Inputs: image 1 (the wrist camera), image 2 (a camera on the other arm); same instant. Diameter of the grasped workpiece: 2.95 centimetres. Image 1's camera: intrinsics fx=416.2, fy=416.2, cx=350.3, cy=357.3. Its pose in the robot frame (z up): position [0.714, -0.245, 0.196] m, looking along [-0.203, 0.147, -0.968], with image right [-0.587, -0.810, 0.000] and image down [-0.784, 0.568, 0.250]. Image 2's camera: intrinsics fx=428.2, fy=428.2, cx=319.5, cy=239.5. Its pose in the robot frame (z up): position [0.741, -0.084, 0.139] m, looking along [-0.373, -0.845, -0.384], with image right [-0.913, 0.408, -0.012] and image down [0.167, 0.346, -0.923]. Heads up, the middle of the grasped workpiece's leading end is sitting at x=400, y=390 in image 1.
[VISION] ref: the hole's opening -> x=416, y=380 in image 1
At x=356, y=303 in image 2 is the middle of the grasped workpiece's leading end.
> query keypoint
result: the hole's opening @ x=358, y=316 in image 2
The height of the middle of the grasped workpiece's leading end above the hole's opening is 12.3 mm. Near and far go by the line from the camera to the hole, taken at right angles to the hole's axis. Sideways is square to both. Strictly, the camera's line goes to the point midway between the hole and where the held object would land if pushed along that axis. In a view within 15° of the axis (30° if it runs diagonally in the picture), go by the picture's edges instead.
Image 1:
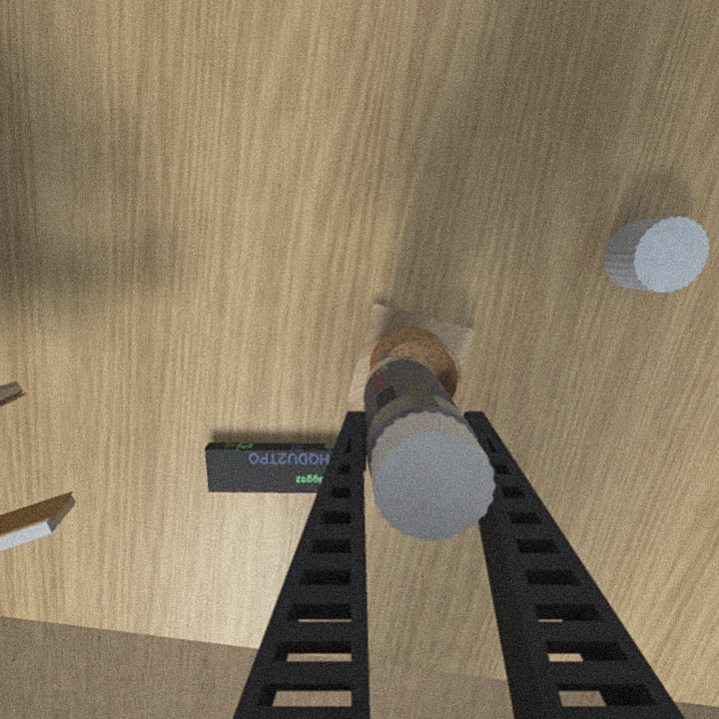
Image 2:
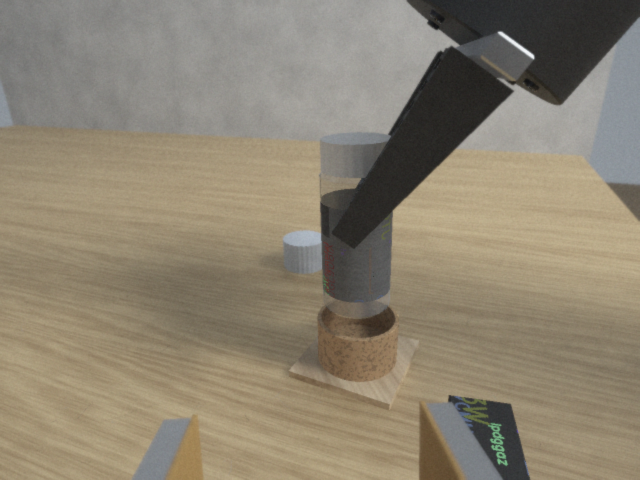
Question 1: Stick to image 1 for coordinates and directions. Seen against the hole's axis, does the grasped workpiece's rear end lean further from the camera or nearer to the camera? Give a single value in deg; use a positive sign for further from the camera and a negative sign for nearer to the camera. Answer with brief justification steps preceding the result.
If it were straight, the grasped workpiece would be seen about 20° from end-on
It's seen about 19° from end-on
Its rear end leans 20 - 19 = 1° nearer to the camera, so its leading end points further from the camera
Final answer: -1
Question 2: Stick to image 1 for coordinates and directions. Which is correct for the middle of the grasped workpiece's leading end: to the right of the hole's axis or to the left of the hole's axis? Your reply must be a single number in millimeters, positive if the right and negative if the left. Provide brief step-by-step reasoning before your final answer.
Leading end at x=400, y=390, hole at x=416, y=380
Gap along the axis ≈ 12.3 mm
Pushed straight in, it lands at x=396, y=380
Its miss has a component of 18.5 px to the left
Scale that way ≈ 2.35 px/mm
Offset = 18.5 / 2.35 = 7.9 mm
Final answer: -7.9
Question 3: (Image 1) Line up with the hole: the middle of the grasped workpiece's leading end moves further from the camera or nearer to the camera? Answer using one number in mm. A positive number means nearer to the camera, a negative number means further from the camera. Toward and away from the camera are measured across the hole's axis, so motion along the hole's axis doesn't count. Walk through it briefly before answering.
Image 1: leading end at x=400, y=390, hole at x=416, y=380
Image 2: leading end at x=356, y=303, hole at x=358, y=316
Let g be the gap along the axis, d the offset away from image 1's camera, and s the offset to the right in image 1
s ≈ -7.9 mm
In image 1 it looks 0.4 mm out along the axis: 0.34 g + 0.94 d + 0.06 s = 0.4
In image 2 it looks 5.7 mm out along the axis: 0.84 g + 0.16 d + 0.51 s = 5.7
Solving: g = 12.2 mm, d = -3.5 mm
Final answer: -3.5
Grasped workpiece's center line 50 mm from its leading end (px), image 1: x=418, y=444
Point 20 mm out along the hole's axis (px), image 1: x=424, y=396
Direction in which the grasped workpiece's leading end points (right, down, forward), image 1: [0.01, -0.23, 0.97]
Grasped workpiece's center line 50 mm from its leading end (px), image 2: x=356, y=195
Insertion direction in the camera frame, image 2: [0.01, 0.92, 0.38]
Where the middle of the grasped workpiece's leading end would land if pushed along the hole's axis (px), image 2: x=355, y=326
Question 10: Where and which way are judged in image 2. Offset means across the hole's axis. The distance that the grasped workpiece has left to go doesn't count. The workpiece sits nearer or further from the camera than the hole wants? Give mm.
Nearer, 8.5 mm.
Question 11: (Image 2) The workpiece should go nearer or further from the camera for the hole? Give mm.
Further, 8.5 mm.
